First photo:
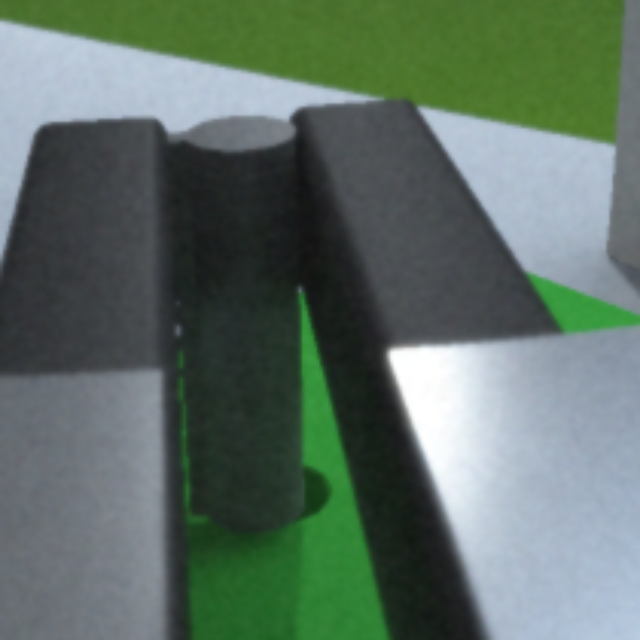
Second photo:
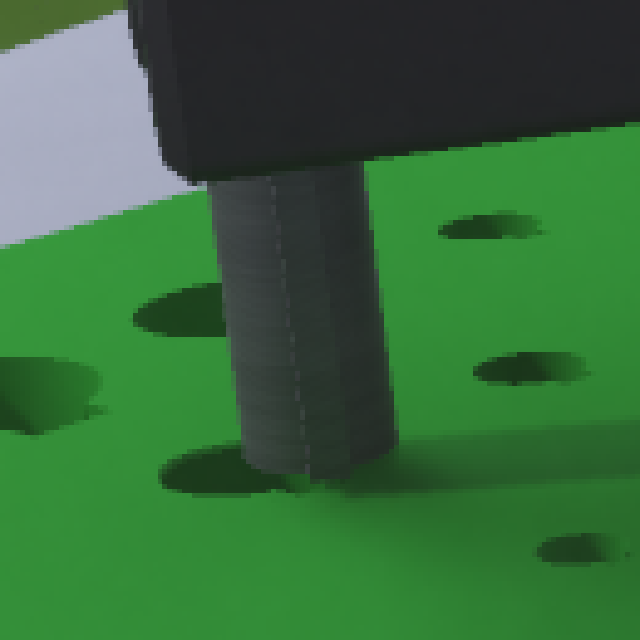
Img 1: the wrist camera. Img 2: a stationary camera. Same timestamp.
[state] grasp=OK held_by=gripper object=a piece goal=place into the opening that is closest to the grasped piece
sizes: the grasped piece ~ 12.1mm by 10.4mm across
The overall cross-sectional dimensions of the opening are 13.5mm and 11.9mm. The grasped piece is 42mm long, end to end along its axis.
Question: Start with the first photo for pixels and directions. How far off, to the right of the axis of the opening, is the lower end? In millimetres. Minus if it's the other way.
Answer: -2.1
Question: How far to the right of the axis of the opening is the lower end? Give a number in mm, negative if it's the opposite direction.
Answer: -2.1
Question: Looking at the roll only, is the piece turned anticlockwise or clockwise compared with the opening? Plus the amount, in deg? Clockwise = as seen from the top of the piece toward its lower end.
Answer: 36 deg clockwise
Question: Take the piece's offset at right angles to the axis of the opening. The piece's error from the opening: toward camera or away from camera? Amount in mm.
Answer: Toward camera, 5.0 mm.
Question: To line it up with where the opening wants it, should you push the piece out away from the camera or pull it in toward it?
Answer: Push out
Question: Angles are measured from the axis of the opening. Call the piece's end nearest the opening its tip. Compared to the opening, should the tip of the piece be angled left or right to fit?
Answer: Left.
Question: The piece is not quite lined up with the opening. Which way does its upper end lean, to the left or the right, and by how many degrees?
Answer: To the left, 2°
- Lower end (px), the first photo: (254, 505)
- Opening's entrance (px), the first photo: (274, 490)
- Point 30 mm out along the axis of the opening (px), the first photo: (278, 242)
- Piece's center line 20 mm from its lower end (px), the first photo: (249, 339)
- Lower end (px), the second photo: (321, 447)
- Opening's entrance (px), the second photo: (249, 466)
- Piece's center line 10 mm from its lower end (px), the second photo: (303, 305)
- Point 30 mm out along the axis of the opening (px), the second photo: (198, 30)
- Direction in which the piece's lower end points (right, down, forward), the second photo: [0.10, 0.91, 0.39]
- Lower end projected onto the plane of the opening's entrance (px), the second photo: (324, 468)
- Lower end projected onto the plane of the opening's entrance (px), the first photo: (254, 516)
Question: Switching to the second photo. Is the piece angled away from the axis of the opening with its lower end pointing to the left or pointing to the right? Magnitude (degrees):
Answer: 1 deg right
